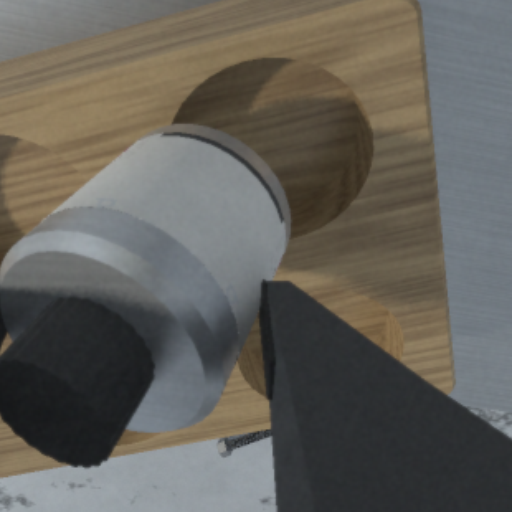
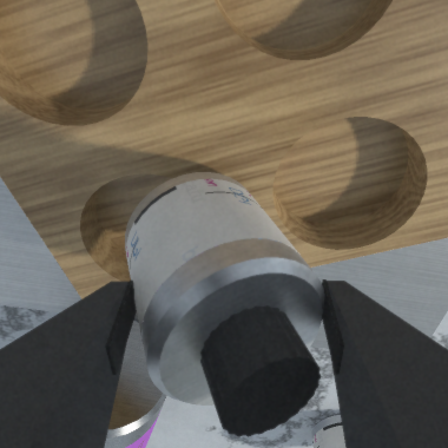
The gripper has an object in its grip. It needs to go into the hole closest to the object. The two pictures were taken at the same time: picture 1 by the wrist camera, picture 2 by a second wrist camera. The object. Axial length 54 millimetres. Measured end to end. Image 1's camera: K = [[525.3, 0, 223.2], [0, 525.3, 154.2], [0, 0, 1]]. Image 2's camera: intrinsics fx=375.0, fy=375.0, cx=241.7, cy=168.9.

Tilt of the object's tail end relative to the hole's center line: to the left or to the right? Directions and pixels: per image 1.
Left
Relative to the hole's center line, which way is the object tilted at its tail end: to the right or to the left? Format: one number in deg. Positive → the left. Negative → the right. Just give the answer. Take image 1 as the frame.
21.5
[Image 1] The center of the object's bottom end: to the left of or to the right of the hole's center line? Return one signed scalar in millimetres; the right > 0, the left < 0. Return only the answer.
-14.9
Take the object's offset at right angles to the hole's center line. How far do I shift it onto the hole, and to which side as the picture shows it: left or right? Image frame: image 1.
14.9 mm to the right
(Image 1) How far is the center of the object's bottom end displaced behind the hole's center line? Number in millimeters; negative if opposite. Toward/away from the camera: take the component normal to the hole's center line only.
6.6
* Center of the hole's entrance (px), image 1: [269, 158]
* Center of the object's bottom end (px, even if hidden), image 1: [204, 204]
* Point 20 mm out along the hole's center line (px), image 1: [279, 208]
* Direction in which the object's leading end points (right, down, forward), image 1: [0.36, -0.44, 0.83]
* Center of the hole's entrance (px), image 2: [152, 236]
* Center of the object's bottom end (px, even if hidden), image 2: [193, 229]
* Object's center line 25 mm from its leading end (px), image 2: [220, 286]
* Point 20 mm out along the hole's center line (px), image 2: [137, 282]
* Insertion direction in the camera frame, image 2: [0.00, -0.46, 0.89]
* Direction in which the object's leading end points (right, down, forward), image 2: [-0.37, -0.42, 0.83]
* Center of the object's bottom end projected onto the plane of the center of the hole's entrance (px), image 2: [195, 216]
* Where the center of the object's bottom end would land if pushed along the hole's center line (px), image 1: [205, 188]
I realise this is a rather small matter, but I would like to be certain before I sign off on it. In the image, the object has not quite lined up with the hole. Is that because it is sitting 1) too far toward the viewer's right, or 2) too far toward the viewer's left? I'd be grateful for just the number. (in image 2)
1
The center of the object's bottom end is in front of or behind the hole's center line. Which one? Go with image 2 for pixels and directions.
In front
